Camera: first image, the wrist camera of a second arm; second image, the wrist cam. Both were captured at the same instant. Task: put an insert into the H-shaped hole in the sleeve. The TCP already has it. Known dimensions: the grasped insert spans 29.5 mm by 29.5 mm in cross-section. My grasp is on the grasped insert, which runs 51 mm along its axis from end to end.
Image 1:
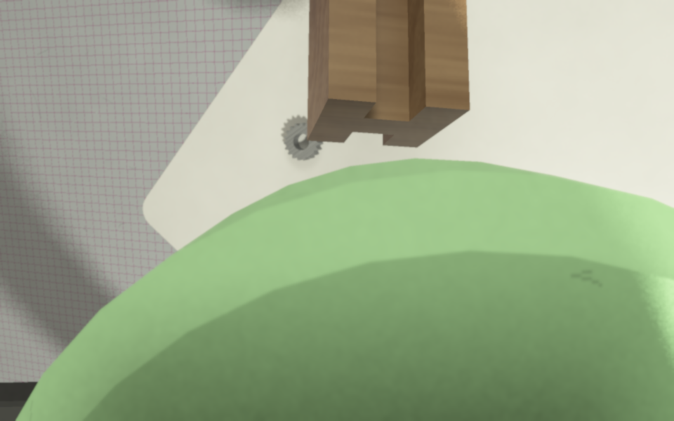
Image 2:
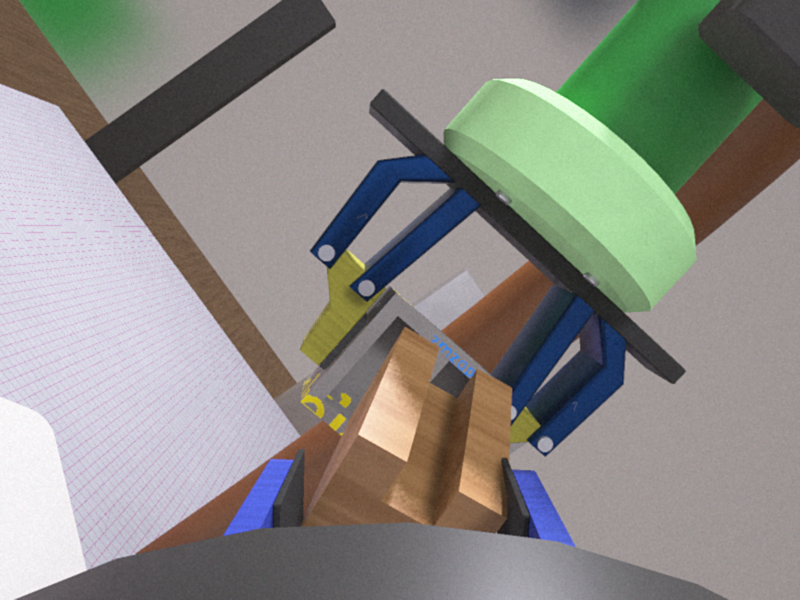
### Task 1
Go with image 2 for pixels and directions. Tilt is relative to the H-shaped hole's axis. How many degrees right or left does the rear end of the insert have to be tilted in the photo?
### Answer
15° right.
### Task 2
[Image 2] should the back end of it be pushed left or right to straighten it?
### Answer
right
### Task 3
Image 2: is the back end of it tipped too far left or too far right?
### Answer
left
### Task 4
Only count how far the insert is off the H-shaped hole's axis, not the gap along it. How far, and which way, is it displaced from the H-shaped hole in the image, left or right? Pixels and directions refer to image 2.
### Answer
3 mm right
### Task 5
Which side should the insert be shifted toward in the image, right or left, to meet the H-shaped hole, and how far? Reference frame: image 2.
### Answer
Left, 3 mm
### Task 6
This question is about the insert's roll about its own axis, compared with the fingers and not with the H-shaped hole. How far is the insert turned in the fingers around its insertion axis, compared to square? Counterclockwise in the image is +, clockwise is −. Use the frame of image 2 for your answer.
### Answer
-26°
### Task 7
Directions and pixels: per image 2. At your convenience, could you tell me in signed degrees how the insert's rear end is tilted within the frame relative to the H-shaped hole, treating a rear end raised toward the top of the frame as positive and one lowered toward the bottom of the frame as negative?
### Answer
-13°
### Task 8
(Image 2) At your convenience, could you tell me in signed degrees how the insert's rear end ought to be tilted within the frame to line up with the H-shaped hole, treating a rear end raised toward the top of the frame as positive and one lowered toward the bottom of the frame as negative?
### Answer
+13°
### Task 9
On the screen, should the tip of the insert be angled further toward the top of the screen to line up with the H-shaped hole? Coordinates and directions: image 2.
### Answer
No
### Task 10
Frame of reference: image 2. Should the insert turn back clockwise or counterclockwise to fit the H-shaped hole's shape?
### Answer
clockwise
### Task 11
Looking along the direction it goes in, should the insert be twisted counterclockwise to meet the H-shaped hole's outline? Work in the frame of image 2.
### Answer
No.
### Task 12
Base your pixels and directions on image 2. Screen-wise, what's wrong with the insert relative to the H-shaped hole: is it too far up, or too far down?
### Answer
It's too far up on the screen.
